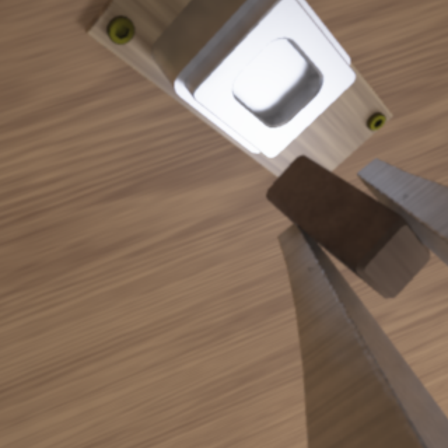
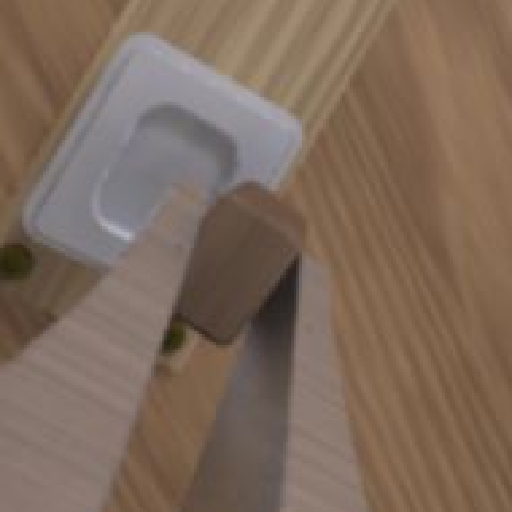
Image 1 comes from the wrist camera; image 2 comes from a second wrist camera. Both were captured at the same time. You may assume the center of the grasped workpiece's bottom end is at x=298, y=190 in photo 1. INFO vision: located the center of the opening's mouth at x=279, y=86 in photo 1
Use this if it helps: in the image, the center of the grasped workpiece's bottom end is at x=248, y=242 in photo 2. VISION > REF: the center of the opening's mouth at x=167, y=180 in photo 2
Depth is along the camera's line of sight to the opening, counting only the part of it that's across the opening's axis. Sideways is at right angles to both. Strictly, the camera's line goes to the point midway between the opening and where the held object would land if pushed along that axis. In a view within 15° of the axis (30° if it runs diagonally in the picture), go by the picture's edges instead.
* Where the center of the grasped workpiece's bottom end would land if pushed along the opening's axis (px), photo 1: x=242, y=124
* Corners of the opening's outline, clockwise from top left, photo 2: x=153, y=96, x=247, y=148, x=180, y=261, x=84, y=213
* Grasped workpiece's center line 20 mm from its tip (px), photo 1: x=383, y=252
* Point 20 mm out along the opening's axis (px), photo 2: x=167, y=200
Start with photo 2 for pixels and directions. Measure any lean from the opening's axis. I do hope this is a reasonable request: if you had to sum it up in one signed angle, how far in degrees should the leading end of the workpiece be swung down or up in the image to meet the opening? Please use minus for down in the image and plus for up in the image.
+5°
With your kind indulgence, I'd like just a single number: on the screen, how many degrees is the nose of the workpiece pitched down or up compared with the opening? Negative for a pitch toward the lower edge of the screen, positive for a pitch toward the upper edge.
-5°
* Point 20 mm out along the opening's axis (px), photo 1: x=333, y=136
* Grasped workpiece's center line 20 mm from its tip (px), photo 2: x=229, y=266
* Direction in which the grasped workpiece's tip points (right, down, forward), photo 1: [-0.42, -0.42, 0.80]
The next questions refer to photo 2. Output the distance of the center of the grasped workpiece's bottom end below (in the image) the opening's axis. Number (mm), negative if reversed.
5.6
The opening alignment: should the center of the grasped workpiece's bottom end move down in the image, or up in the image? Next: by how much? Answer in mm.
Up, 5.6 mm
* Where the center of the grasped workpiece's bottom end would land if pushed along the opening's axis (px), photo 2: x=236, y=212
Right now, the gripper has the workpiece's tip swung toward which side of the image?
Right
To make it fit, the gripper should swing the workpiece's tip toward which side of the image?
Left
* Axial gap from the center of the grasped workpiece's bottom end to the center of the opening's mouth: 23.3 mm
